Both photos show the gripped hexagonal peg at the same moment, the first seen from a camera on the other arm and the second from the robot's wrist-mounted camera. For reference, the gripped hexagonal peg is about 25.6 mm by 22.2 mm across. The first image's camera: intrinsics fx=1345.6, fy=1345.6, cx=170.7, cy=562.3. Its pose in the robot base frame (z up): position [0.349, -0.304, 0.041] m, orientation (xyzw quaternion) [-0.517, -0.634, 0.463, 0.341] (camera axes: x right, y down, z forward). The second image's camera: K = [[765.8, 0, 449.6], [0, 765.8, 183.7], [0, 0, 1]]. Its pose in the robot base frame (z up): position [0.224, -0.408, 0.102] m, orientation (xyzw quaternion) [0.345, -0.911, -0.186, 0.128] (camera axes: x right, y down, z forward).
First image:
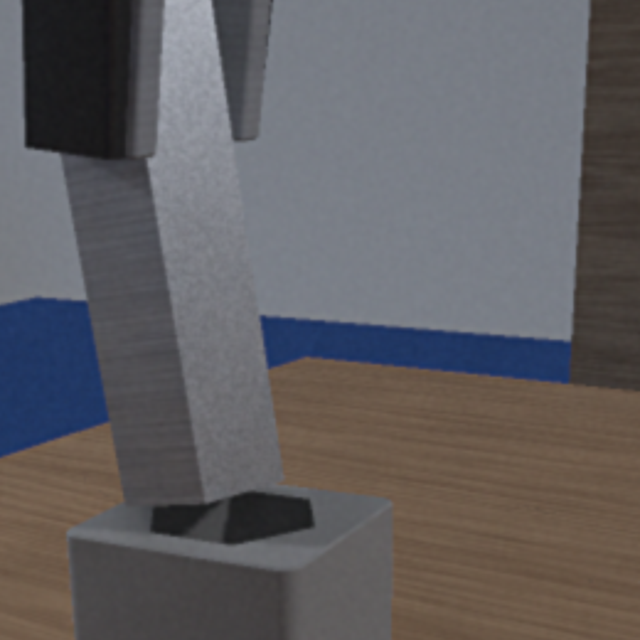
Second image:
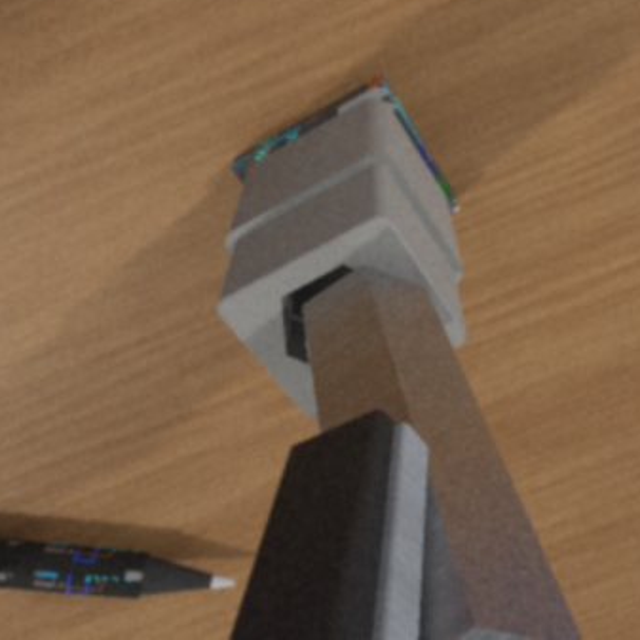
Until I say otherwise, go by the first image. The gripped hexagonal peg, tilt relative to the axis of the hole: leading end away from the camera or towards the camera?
towards

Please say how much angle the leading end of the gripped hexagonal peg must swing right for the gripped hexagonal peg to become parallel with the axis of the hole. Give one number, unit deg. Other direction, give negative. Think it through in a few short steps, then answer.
Leading end at [204, 484]
30 mm back along its center line: [168, 272]
If it were straight, that would be at [195, 270]
The difference has a component of 27.6 px left
At about 7.37 px/mm, that's 27.6 / 7.37 = 3.7 mm
Its rear end leans asin(3.7 / 30) = 7° that way, so its leading end points right
Final answer: -7

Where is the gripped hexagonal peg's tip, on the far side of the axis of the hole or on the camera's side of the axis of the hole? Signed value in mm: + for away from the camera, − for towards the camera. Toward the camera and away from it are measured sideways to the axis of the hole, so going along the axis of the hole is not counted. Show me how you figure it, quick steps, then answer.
The first image: leading end at [204, 484], hole at [232, 515]
The second image: leading end at [367, 326], hole at [345, 324]
Let g be the gap along the axis, d the offset away from the first image's camera, and s the offset to the right in the first image
s ≈ -3.8 mm
In the first image it looks 4.5 mm out along the axis: 0.95 g + 0.31 d = 4.5
In the second image it looks 4.0 mm across the axis (right is positive): 0.9 d - 0.44 s = 4.0
Solving: g = 3.9 mm, d = 2.6 mm
Final answer: 2.6
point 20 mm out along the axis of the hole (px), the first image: [227, 375]
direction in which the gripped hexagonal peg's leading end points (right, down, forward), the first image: [0.17, 0.95, 0.25]
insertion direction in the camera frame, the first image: [0.05, 0.94, 0.34]
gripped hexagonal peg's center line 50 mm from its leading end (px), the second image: [426, 541]
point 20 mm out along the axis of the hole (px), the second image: [343, 396]
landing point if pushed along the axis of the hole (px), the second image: [367, 314]
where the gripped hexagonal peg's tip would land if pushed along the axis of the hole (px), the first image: [205, 510]
